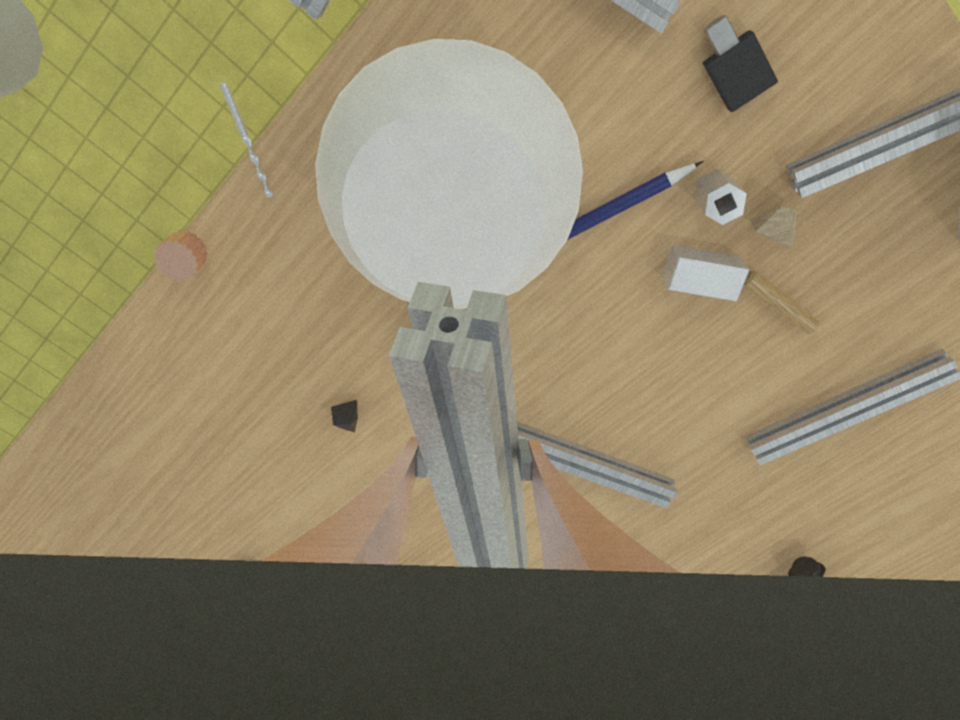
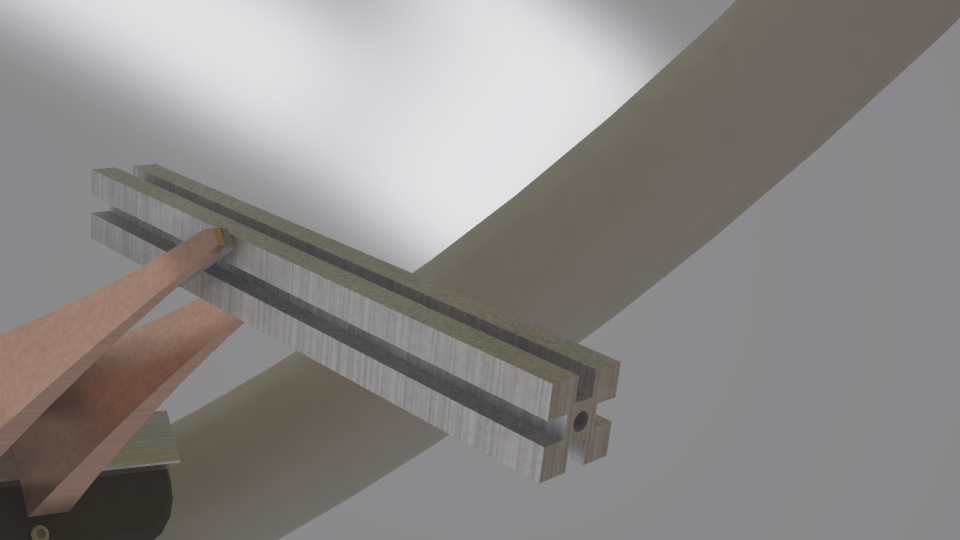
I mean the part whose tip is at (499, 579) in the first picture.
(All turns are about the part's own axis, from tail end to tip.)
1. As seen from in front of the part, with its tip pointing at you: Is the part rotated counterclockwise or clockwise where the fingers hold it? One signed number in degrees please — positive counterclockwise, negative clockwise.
13.4

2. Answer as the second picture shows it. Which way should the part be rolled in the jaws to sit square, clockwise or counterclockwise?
clockwise

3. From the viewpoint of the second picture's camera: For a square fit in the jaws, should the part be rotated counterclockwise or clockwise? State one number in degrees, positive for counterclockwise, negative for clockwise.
-13.4

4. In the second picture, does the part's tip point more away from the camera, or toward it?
toward
